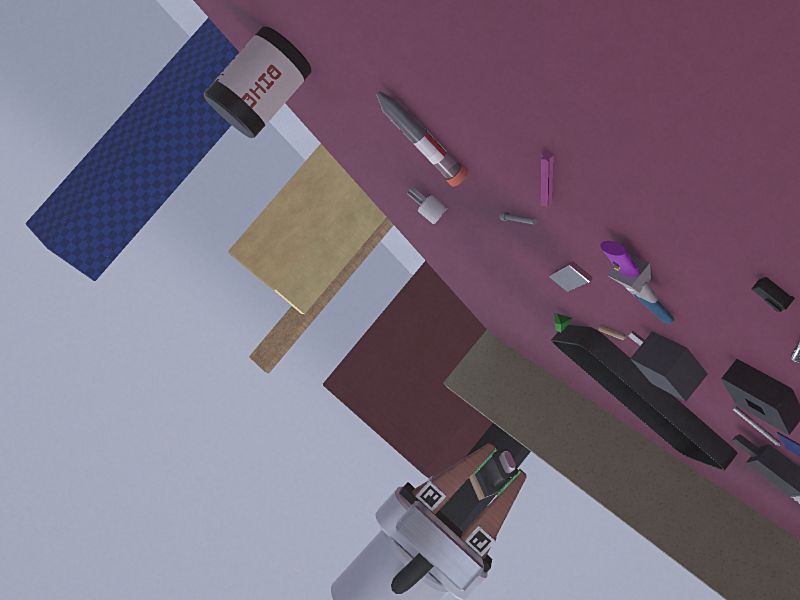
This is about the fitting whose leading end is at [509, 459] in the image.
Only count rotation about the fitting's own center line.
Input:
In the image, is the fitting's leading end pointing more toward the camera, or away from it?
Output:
toward
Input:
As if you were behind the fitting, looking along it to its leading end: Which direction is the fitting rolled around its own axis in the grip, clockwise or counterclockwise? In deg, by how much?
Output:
27° counterclockwise
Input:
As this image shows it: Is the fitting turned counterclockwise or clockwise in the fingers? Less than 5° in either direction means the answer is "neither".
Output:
clockwise
